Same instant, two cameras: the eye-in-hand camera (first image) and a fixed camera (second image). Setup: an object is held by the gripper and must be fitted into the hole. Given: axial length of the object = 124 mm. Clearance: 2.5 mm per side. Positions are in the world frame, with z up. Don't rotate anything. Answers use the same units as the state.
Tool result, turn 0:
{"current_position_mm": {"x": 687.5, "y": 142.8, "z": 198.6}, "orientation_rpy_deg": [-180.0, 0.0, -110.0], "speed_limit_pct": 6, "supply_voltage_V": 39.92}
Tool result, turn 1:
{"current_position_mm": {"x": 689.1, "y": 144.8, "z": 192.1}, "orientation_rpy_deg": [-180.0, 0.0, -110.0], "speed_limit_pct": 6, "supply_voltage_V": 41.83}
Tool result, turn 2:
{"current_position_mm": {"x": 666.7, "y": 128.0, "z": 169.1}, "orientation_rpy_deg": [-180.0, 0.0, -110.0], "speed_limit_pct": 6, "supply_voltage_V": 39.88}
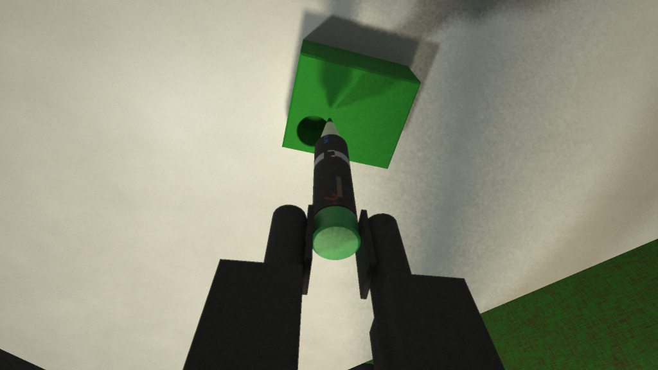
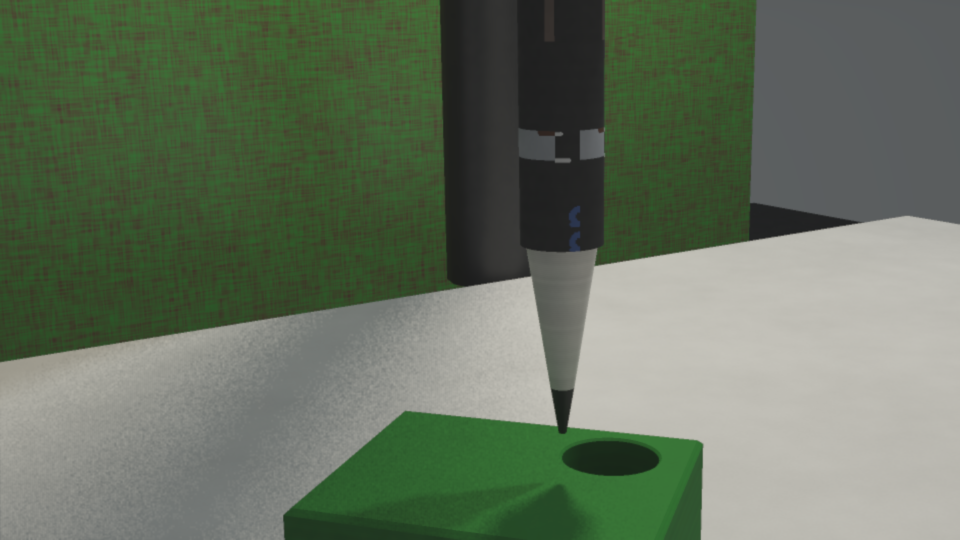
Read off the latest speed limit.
6%
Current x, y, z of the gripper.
{"x": 666.7, "y": 128.0, "z": 169.1}
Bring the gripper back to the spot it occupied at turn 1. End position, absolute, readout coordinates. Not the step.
{"x": 689.1, "y": 144.8, "z": 192.1}
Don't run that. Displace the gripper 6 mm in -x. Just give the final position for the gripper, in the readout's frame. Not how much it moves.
{"x": 660.7, "y": 128.0, "z": 169.1}
